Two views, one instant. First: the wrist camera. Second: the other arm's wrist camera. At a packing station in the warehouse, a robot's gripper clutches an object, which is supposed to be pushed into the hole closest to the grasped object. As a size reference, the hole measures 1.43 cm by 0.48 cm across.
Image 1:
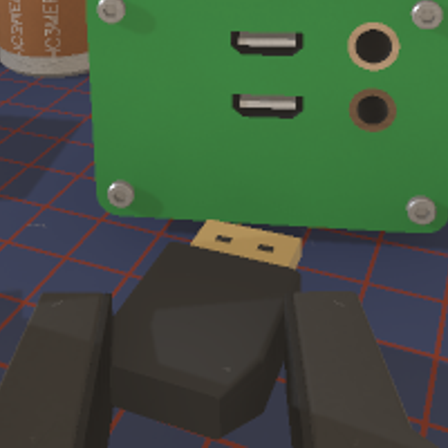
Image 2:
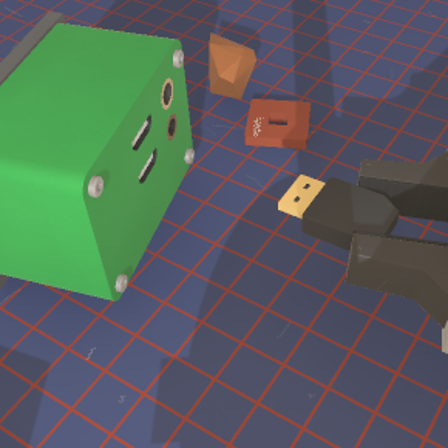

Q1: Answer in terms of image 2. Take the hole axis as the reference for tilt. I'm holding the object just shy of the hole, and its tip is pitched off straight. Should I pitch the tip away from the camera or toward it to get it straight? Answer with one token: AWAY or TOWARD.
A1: TOWARD

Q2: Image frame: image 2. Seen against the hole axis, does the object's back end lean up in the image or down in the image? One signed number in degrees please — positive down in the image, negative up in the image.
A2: +9

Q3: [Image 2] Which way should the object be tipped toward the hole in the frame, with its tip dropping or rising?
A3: dropping

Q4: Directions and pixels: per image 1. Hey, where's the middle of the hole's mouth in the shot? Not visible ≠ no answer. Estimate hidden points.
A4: (267, 106)

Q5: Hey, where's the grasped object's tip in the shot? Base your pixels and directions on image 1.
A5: (254, 241)

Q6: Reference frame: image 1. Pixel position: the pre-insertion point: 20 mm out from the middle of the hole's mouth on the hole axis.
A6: (262, 155)

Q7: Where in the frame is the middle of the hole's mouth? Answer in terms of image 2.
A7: (148, 167)

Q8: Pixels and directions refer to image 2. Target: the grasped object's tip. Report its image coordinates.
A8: (289, 193)

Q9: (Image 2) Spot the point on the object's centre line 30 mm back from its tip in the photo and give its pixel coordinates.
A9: (383, 229)

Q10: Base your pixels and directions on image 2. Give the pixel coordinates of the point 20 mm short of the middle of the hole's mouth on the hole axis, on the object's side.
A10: (209, 178)

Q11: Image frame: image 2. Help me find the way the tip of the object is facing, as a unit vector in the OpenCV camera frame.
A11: [-0.85, -0.36, 0.39]

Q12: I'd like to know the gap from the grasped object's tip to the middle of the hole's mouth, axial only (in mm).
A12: 45 mm

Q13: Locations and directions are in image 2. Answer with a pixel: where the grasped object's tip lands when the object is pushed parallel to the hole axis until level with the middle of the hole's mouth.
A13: (148, 167)

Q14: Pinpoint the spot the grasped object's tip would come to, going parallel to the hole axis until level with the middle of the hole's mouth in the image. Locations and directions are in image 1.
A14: (267, 106)

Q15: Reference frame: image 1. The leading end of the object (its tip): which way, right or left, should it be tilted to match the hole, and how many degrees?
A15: Left, 15°

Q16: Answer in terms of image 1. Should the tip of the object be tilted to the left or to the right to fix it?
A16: The tip should be tilted to the left.
